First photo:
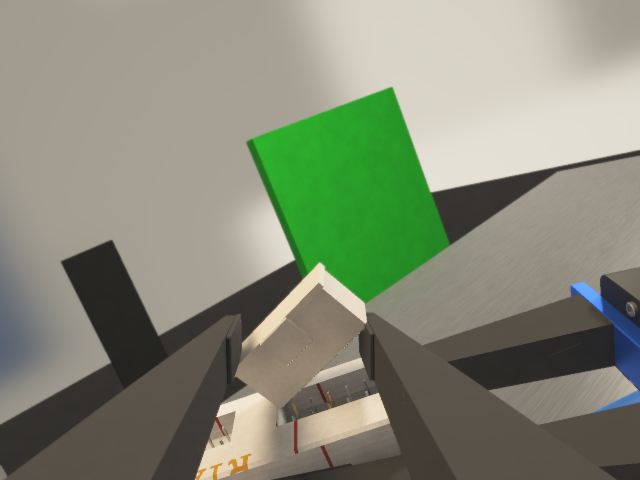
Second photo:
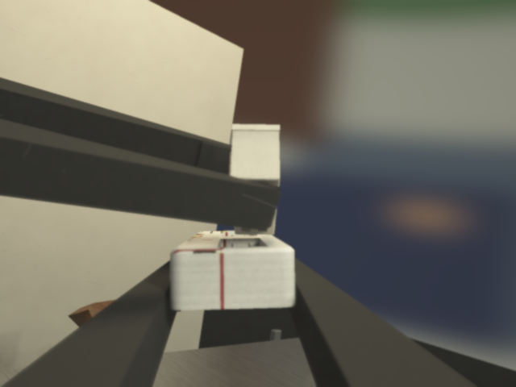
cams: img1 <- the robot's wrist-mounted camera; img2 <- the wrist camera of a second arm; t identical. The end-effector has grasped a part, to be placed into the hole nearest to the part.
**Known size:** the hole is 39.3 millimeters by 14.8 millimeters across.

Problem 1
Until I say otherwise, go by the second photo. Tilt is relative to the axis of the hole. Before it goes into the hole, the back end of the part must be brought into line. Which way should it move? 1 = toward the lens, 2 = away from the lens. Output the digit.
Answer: 1
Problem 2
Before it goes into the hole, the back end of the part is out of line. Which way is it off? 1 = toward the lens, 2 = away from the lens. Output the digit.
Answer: 2
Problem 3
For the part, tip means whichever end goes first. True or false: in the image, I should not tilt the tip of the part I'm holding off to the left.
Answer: True
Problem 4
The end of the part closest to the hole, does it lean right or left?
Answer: It leans left.
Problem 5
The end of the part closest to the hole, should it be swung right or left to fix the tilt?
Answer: It should be swung right.
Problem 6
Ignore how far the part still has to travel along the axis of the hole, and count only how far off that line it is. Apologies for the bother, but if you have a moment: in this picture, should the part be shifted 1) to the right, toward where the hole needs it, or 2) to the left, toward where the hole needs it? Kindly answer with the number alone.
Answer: 2
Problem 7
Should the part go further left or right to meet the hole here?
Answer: left
